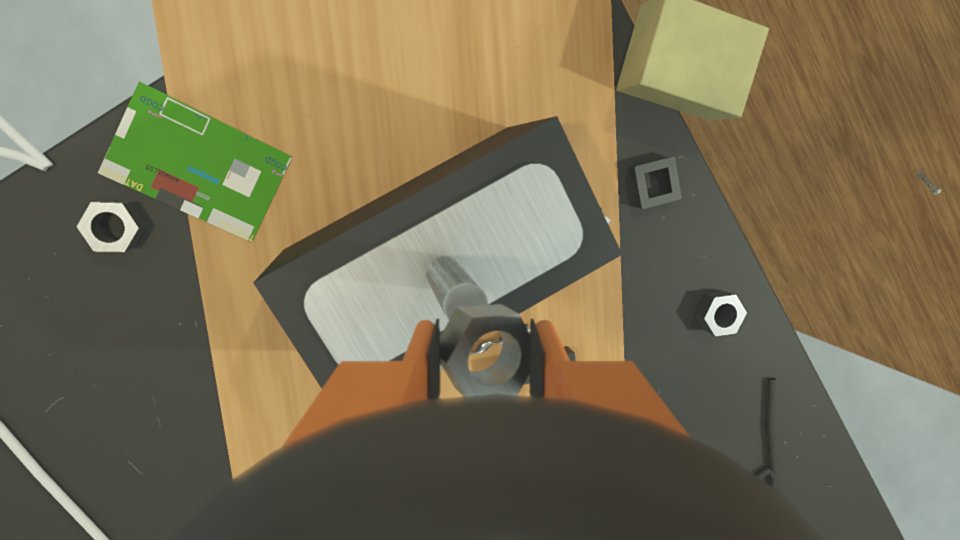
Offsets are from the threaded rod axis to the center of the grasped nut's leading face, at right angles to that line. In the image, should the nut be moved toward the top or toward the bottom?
Top
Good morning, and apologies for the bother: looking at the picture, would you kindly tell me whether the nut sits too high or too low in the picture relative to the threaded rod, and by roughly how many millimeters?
Too low, by 7.5 mm
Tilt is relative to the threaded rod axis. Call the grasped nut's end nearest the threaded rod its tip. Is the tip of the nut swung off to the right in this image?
No.
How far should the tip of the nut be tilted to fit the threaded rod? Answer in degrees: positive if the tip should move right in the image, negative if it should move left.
+12°
